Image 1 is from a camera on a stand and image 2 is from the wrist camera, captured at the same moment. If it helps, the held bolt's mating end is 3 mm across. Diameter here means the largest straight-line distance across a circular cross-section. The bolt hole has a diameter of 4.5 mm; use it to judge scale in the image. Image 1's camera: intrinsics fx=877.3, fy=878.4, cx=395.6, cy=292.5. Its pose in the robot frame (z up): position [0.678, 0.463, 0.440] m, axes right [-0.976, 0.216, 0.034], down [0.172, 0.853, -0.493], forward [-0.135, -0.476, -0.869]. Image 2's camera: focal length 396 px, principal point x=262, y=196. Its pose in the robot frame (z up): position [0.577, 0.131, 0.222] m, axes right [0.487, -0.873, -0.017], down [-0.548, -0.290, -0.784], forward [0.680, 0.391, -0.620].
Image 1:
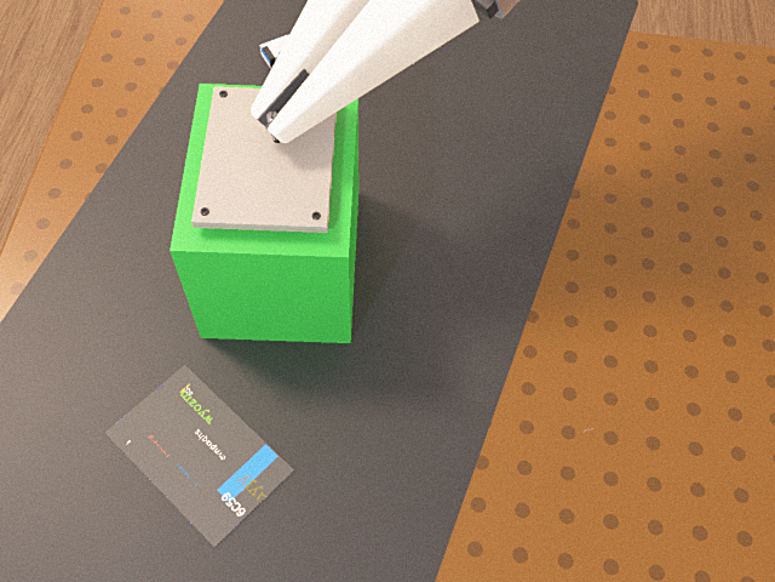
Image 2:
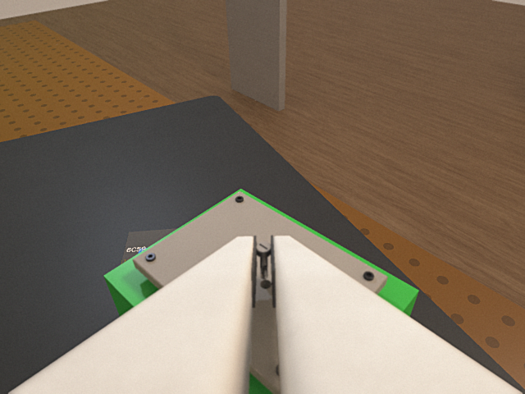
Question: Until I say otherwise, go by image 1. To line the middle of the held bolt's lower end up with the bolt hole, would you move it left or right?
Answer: right
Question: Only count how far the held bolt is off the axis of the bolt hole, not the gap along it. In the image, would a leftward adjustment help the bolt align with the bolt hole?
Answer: No
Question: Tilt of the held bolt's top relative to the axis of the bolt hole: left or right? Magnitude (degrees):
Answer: 1° right
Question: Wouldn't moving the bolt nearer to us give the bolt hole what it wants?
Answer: No
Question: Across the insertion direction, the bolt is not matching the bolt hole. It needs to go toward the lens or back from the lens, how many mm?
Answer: Back from the lens, 1.3 mm.
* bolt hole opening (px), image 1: x=277, y=139
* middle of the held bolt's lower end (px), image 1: x=274, y=138
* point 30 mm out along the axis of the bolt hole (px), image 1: x=272, y=97
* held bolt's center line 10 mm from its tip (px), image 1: x=273, y=124
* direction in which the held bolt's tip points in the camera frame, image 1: [-0.05, 0.50, 0.86]
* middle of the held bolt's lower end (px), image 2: x=264, y=276
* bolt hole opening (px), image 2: x=265, y=284
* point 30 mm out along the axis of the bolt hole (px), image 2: x=264, y=227
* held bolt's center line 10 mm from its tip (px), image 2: x=263, y=259
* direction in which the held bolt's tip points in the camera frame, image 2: [0.02, 0.77, 0.63]
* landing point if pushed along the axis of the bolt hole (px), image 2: x=264, y=280
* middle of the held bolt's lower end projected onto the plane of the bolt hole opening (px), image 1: x=275, y=141
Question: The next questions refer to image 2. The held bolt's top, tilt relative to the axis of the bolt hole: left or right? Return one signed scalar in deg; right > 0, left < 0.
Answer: 0
